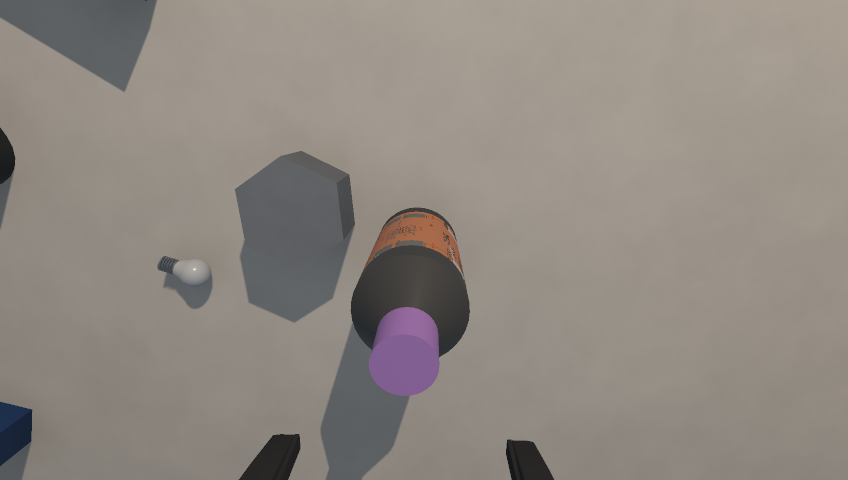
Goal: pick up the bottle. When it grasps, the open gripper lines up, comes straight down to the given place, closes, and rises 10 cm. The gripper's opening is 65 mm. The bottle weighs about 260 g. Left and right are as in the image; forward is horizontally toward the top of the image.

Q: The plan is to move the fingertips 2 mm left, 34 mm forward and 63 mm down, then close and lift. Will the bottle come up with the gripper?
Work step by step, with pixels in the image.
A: Open fingertips: (332, 270) and (480, 273)
Their height above the table: 134 mm
Way in: clear.
Between the pads: nothing. They close 13 mm to the side of it.
Answer: No
